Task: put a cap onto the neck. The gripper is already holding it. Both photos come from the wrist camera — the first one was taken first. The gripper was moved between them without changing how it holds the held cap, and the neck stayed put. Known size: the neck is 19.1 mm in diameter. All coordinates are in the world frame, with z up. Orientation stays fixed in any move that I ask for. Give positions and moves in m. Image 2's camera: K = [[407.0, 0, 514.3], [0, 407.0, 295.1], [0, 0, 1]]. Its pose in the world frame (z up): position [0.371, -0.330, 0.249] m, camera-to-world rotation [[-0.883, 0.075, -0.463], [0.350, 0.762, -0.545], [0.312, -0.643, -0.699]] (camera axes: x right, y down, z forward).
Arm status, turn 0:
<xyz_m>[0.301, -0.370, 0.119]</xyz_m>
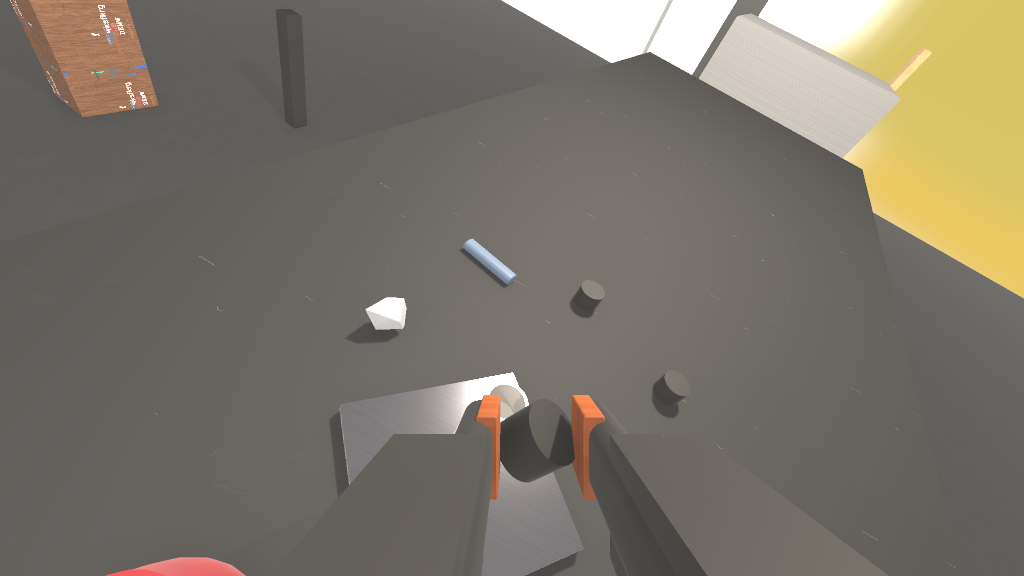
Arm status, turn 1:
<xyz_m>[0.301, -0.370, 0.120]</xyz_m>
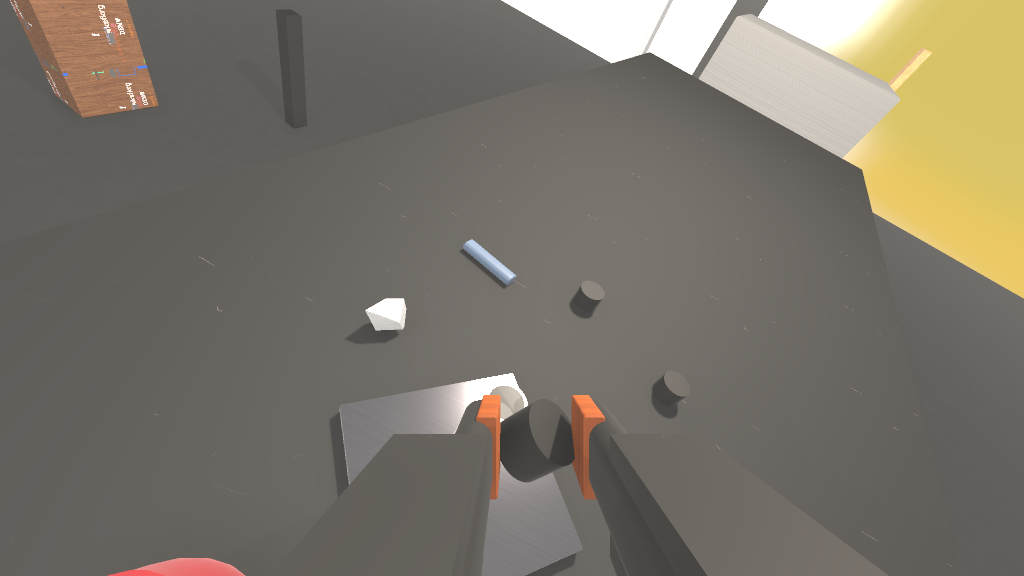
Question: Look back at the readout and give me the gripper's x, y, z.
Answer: [0.301, -0.370, 0.120]
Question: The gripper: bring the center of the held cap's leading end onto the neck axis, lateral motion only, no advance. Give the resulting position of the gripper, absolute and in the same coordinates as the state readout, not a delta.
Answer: [0.294, -0.392, 0.120]
